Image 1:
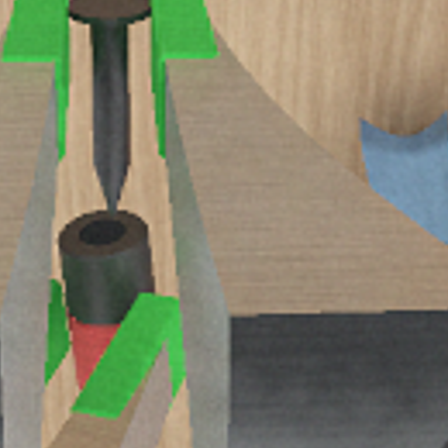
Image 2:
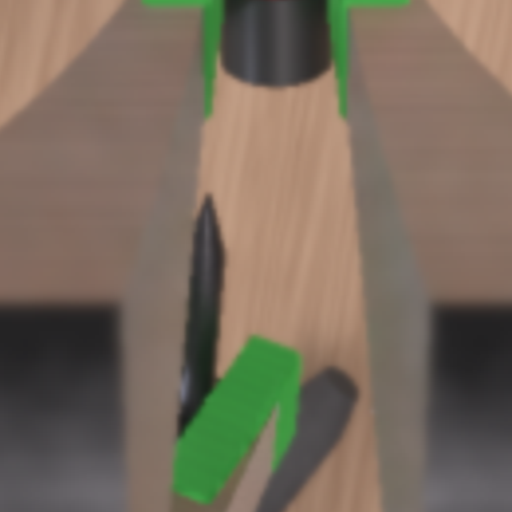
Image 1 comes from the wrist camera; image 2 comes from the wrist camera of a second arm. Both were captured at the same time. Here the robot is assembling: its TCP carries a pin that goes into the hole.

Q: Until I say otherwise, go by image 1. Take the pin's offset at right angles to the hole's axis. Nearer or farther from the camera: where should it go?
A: farther

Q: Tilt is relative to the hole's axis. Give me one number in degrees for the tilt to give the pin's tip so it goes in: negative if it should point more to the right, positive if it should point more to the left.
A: -5.5°

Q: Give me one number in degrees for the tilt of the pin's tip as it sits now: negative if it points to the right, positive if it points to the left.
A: +5.5°

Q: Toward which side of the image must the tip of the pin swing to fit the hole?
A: Right

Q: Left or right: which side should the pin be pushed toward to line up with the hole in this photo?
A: left

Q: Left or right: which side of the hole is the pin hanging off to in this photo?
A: right

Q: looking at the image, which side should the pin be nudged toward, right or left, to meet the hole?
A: left
